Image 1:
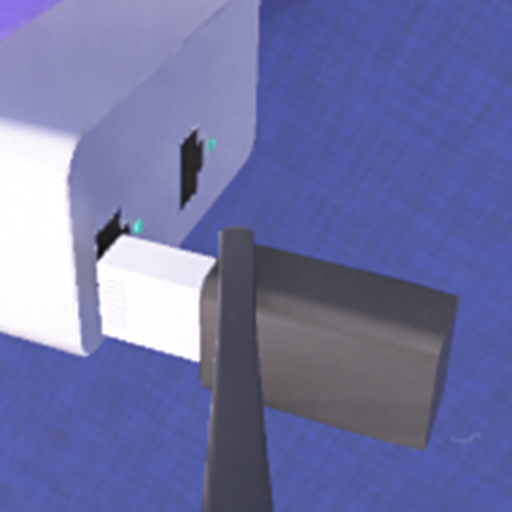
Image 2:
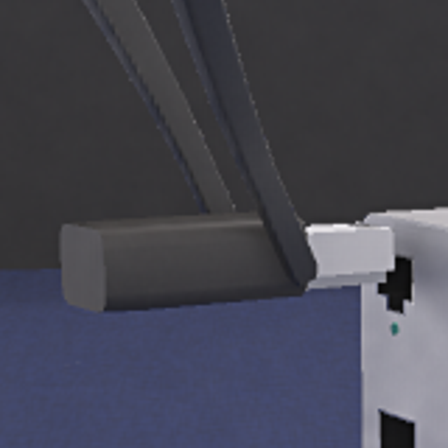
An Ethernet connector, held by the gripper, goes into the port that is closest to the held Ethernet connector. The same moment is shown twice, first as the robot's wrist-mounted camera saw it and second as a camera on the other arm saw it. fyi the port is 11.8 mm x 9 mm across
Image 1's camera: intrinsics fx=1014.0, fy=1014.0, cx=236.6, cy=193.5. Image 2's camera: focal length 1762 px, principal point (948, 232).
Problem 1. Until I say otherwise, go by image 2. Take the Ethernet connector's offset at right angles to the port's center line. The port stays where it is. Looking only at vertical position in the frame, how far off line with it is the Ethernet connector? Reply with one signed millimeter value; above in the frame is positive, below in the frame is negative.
+5.0 mm
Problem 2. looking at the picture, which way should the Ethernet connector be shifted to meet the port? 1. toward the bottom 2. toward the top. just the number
1
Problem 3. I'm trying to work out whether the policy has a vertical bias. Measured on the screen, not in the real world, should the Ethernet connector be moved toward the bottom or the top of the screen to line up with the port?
Bottom
